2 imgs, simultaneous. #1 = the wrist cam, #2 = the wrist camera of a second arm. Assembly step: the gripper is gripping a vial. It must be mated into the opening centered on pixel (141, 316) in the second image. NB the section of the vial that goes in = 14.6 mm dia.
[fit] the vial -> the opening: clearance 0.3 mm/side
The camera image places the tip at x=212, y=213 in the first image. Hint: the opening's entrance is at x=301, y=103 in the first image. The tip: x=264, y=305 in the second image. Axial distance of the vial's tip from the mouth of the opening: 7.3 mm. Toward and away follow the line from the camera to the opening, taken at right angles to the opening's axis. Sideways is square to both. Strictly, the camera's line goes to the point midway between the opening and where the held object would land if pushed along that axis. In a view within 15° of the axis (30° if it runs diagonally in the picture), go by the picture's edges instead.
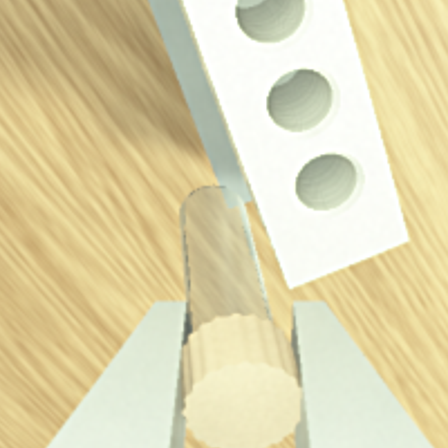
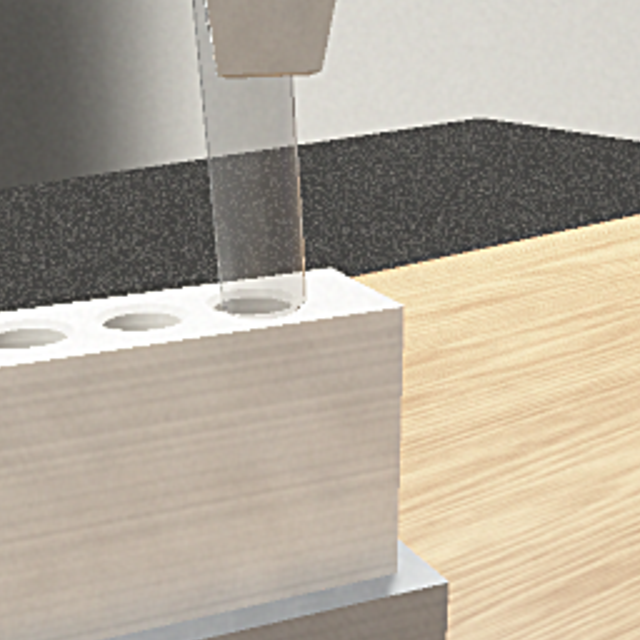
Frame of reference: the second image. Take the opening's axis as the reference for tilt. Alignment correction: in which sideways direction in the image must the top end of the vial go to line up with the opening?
Right
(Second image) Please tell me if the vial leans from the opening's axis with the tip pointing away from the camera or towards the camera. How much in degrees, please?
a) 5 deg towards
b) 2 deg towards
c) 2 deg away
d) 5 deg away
d
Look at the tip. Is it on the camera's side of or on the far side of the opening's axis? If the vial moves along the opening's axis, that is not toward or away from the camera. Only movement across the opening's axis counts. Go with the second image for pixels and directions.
Camera's side
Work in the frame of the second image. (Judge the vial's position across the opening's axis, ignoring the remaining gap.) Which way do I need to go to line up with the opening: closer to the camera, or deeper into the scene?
Deeper into the scene.
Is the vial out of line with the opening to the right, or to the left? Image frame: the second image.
right
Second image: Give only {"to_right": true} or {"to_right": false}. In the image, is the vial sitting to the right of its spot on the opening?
{"to_right": true}
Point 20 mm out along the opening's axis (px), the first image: x=327, y=142
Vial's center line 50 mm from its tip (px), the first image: x=234, y=349
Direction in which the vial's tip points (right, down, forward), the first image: [-0.10, -0.23, 0.97]
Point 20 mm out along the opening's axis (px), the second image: x=135, y=211
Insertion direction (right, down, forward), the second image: [0.03, 0.91, 0.40]
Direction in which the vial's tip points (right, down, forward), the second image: [0.09, 0.87, 0.48]
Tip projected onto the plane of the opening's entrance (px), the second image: x=265, y=345
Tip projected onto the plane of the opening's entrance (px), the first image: x=207, y=197
